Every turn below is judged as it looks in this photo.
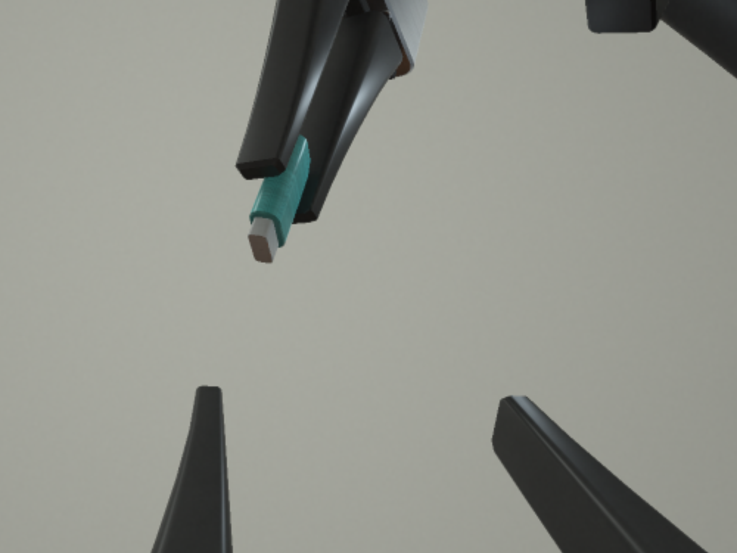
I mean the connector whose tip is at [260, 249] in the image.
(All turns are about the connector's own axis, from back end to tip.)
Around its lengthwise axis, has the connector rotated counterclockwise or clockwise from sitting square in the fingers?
clockwise

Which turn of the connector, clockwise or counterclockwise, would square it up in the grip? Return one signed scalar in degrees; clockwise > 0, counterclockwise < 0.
-18.1
